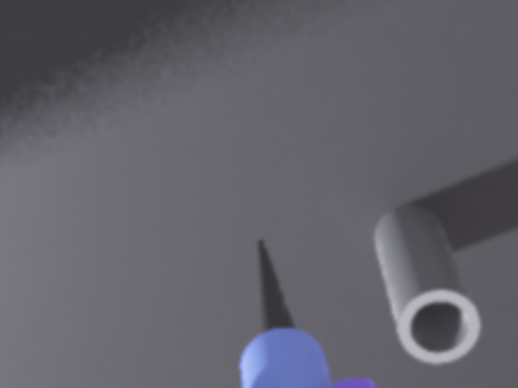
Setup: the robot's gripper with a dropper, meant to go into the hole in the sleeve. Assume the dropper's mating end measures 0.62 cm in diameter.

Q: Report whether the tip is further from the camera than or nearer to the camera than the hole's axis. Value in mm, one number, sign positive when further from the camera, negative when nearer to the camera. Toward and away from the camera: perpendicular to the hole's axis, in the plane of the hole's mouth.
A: -31.2
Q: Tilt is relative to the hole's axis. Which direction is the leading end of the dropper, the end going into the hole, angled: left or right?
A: left
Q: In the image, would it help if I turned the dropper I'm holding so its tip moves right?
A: Yes
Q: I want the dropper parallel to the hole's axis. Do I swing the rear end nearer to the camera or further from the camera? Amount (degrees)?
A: nearer, 1°
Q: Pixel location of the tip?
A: x=261, y=243
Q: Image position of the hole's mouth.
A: x=439, y=327
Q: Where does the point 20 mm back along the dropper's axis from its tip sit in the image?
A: x=271, y=302
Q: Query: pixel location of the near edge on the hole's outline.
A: x=434, y=301
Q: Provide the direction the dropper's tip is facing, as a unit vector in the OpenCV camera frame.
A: [-0.05, -0.30, 0.95]
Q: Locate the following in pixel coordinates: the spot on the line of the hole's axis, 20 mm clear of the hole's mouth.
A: x=458, y=386
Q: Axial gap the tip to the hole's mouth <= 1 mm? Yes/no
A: no
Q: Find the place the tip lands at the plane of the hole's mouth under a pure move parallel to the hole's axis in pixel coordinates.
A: x=259, y=201
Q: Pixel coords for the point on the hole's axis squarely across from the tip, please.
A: x=456, y=378
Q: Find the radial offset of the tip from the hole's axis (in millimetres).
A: 41.3 mm
